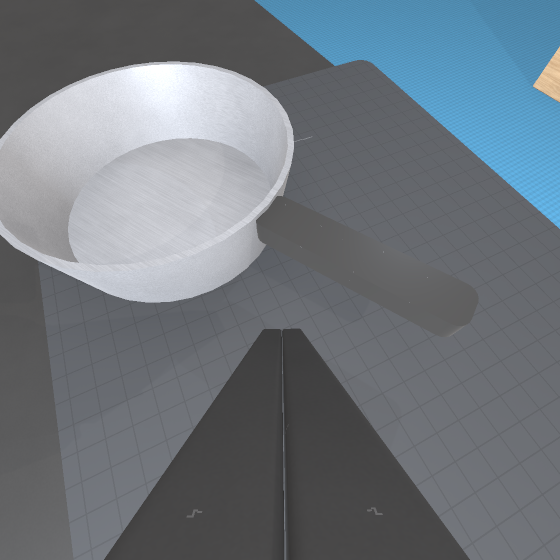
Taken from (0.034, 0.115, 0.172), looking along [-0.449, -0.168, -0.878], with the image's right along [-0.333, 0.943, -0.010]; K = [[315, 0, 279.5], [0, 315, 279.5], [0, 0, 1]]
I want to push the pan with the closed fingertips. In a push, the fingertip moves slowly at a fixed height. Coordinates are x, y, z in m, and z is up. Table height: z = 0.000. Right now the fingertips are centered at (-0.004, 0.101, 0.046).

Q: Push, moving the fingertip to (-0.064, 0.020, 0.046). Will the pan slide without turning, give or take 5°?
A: Yes

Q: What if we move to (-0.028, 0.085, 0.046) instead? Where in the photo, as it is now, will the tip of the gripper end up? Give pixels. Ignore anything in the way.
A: (265, 282)

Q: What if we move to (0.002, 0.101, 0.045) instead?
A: (277, 354)

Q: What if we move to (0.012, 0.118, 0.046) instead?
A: (309, 392)

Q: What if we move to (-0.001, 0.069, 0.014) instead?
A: (221, 346)

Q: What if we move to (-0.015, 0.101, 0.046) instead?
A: (290, 316)

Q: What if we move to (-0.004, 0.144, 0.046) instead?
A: (386, 375)
